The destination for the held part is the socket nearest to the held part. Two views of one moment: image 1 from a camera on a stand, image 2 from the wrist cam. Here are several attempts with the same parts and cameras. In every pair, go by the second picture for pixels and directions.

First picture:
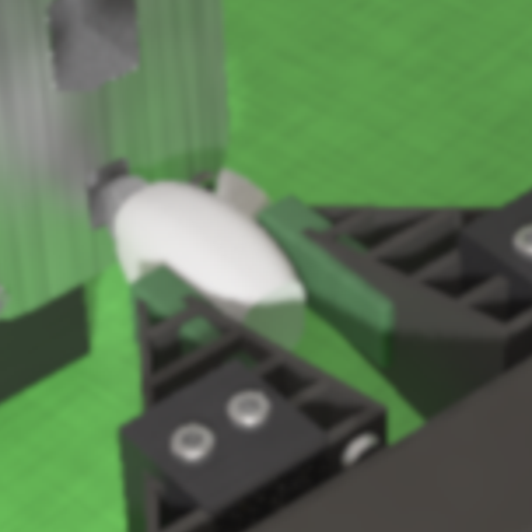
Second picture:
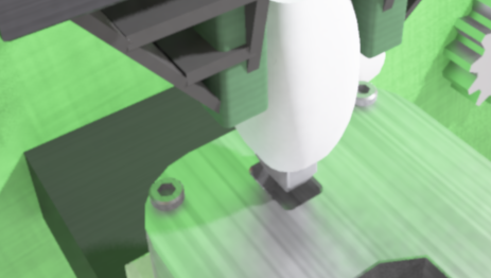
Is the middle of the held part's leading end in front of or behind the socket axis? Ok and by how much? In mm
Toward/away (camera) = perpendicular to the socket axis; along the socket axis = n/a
0.0 mm
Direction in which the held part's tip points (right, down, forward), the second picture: [0.01, 0.82, 0.58]

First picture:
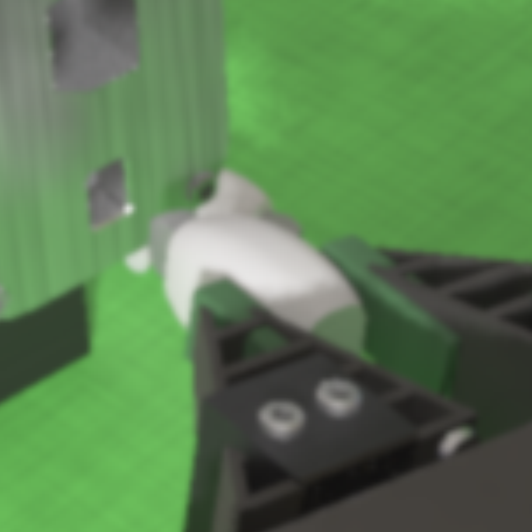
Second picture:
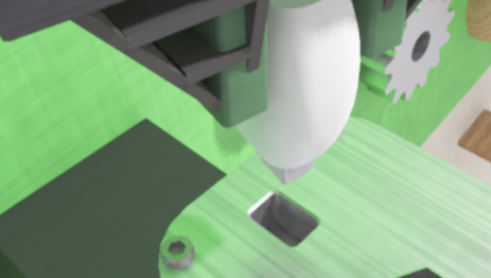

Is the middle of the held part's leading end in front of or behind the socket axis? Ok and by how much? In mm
In front, 0.2 mm
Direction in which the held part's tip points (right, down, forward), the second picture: [0.00, 0.78, 0.62]

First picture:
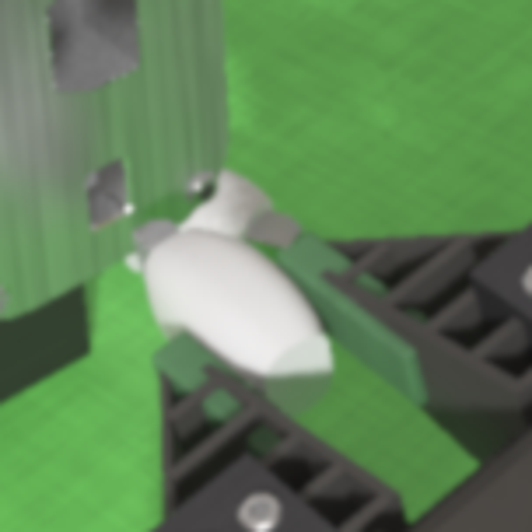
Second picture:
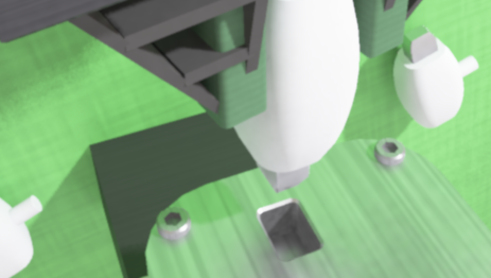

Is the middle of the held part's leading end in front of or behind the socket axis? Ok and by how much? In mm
Behind, 3.1 mm
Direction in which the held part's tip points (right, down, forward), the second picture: [-0.04, 0.82, 0.57]
